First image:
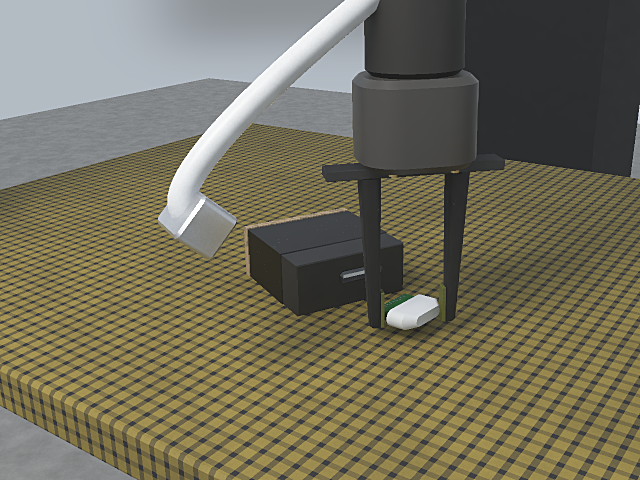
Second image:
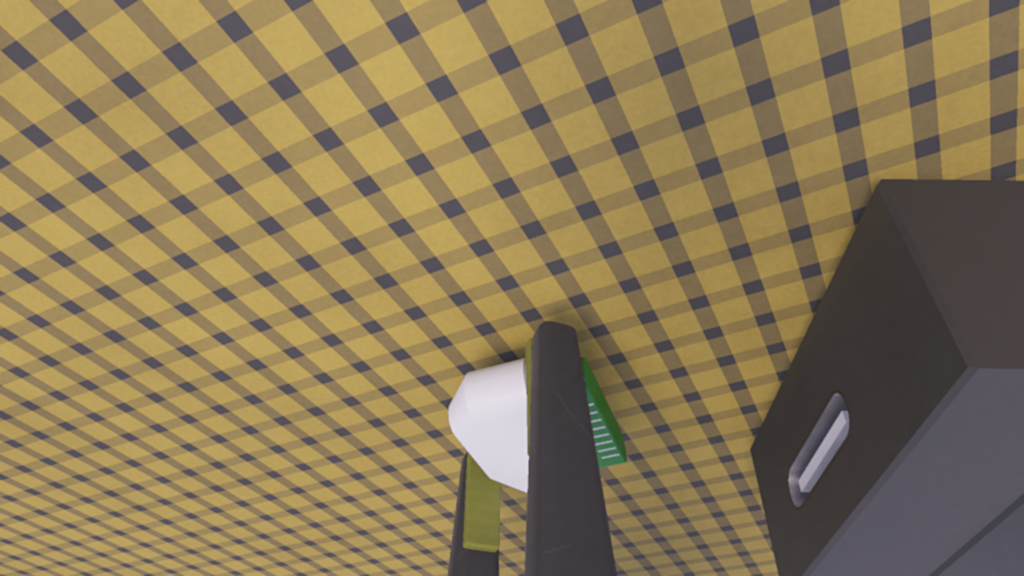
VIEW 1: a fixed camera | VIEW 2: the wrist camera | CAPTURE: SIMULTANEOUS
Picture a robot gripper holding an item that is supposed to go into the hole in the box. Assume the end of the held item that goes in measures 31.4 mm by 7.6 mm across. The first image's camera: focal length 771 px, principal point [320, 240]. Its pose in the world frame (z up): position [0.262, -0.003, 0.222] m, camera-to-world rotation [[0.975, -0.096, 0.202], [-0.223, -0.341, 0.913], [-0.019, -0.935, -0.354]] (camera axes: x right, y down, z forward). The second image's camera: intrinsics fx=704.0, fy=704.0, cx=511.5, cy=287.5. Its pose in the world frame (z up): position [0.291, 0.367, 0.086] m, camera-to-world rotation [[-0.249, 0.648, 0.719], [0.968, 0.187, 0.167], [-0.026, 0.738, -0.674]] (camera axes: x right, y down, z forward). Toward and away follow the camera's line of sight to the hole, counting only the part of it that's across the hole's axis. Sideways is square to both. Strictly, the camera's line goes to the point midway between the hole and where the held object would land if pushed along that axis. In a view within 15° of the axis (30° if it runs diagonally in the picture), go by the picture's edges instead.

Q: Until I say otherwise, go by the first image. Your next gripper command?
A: Tilt the item's tail end 15° down in the image and 13° towards the camera, pivoting on its leading end. Move the item 6.0 mm up in the image and 5.5 mm towards the camera. Then push it straight in.
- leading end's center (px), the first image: [391, 305]
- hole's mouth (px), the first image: [360, 273]
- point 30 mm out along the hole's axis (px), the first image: [385, 289]
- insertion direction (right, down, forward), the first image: [-0.47, -0.31, 0.83]
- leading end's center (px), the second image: [607, 412]
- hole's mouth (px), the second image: [815, 453]
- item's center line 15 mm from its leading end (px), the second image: [532, 429]
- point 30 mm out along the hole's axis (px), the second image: [649, 450]
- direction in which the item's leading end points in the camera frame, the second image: [0.94, -0.26, -0.23]
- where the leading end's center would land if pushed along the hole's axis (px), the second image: [803, 416]
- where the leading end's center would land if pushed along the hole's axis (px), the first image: [361, 284]

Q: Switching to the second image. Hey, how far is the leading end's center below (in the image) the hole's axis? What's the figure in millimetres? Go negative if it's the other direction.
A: -6.8
